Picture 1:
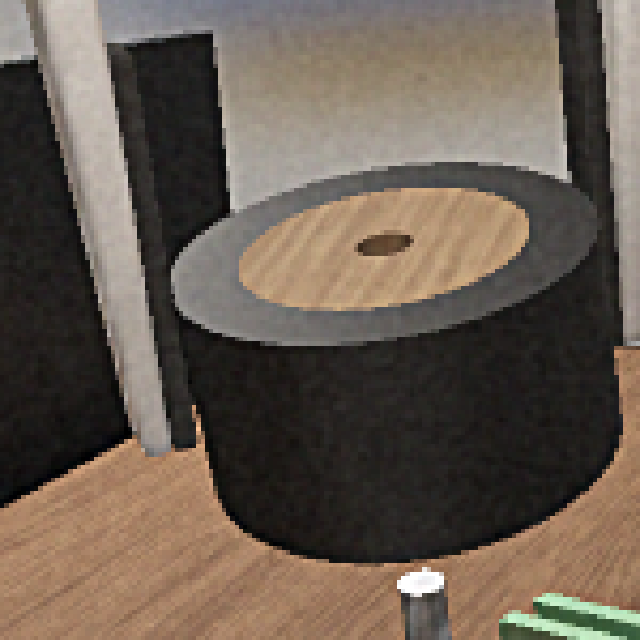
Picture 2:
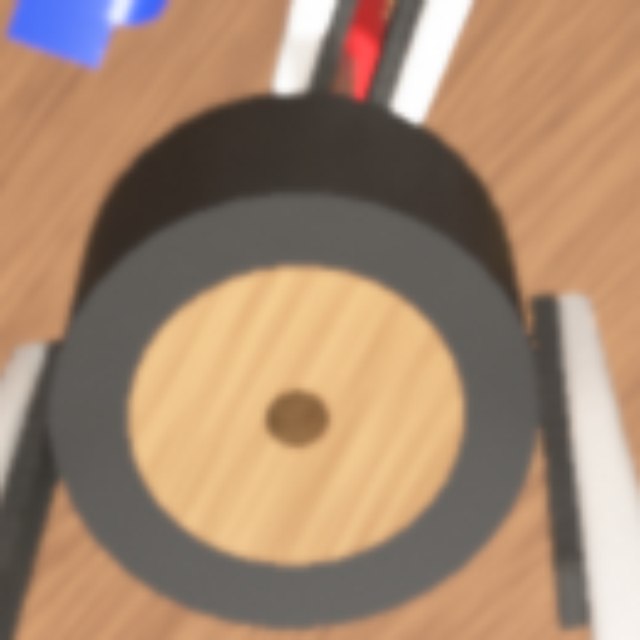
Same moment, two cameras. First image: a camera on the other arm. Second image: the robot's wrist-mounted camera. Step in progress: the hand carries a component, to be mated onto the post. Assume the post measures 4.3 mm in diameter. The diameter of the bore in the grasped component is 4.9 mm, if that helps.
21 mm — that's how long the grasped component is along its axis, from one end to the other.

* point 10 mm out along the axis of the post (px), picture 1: (409, 486)
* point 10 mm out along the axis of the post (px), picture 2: (316, 267)
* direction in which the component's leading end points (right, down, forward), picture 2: [-0.06, -0.27, 0.96]
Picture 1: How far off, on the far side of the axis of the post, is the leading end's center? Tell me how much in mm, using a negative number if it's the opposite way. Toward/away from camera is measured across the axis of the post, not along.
0.4
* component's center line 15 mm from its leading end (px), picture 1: (394, 303)
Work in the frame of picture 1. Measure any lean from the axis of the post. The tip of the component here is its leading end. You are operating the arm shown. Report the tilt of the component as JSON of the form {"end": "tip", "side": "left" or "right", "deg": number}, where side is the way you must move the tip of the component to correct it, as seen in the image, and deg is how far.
{"end": "tip", "side": "left", "deg": 3}
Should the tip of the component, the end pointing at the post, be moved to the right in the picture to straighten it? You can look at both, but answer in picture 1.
No
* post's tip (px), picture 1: (421, 582)
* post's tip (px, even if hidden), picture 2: (322, 210)
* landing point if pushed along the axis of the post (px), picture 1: (435, 578)
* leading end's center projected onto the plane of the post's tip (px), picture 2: (307, 212)
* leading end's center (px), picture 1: (420, 452)
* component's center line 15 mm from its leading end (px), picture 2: (297, 379)
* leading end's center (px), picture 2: (298, 288)
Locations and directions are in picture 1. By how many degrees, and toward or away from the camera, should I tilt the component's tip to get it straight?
4 degrees, toward the camera.
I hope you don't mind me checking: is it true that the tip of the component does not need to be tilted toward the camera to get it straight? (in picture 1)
No
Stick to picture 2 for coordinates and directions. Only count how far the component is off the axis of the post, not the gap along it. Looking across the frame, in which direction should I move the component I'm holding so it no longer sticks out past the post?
To the right.
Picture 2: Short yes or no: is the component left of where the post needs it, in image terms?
Yes
